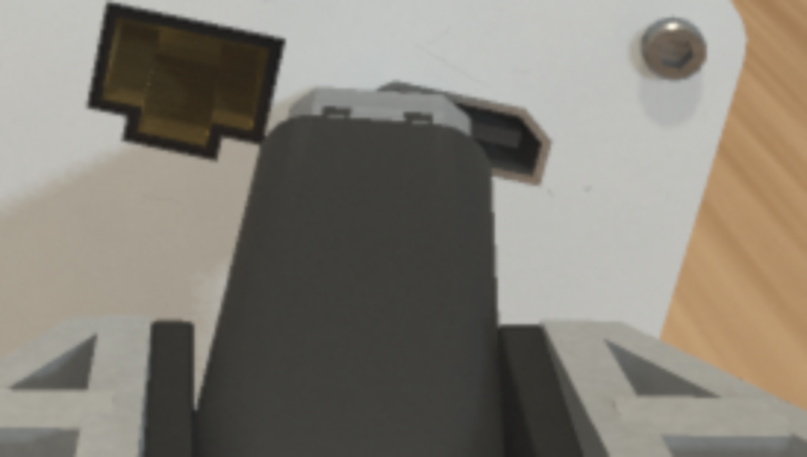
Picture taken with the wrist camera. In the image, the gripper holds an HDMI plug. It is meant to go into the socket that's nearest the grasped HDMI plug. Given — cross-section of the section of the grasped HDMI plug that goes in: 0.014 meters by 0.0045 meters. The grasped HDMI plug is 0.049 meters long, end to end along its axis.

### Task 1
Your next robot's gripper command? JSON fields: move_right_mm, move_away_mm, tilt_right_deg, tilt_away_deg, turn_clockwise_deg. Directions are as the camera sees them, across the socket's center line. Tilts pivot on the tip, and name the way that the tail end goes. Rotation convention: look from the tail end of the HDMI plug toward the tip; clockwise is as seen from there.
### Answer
{"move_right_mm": 5.4, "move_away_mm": 2.1, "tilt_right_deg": 4, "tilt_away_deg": 1, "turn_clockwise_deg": 11}
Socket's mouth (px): x=450, y=130
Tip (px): x=379, y=115
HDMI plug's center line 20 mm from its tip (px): x=365, y=250
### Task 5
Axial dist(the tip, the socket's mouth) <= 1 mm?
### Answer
Yes
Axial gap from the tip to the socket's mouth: 0.7 mm
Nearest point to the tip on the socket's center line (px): x=451, y=134
